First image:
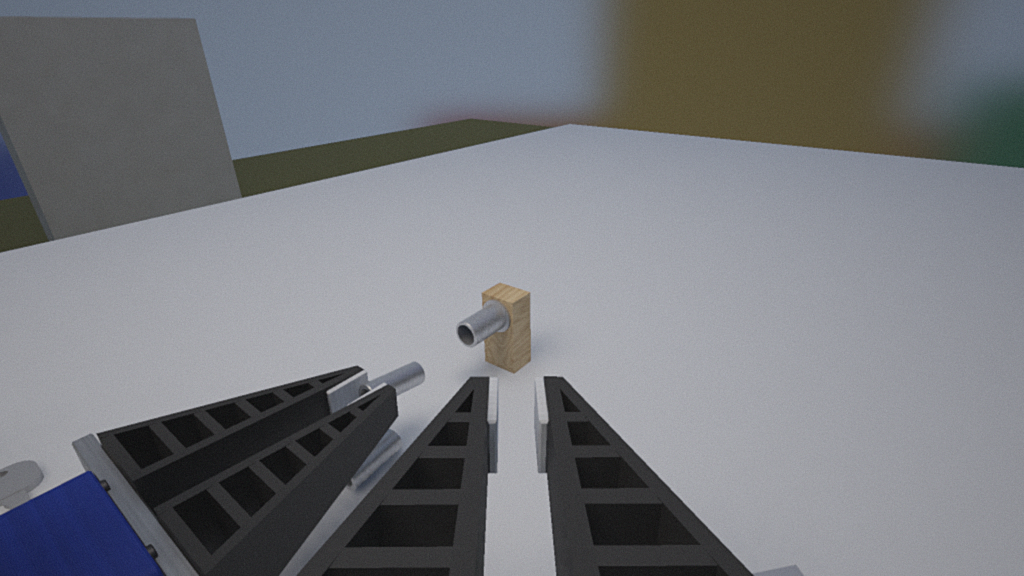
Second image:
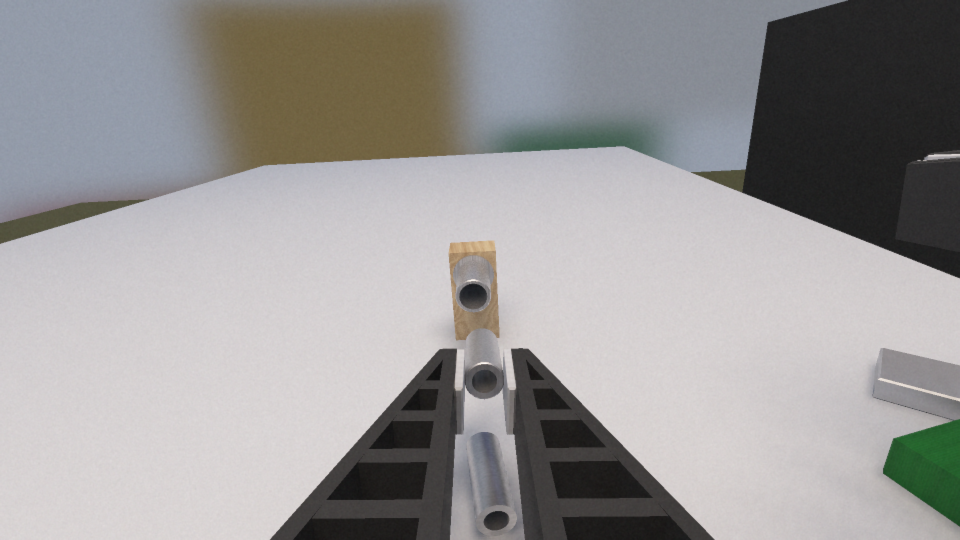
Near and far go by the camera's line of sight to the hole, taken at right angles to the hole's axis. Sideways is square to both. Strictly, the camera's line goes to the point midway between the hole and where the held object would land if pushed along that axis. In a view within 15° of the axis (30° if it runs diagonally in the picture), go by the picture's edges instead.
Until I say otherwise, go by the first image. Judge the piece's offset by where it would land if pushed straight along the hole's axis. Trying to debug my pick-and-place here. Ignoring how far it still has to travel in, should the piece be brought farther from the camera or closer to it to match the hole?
Farther

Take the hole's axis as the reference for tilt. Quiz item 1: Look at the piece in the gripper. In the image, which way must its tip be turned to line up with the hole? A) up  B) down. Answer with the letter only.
A

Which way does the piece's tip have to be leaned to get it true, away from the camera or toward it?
Toward

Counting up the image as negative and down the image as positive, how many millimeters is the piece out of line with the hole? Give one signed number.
+2.8 mm

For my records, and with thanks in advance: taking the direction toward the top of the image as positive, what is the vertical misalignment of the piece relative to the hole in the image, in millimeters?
-2.8 mm

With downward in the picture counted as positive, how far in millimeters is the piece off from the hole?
+2.8 mm
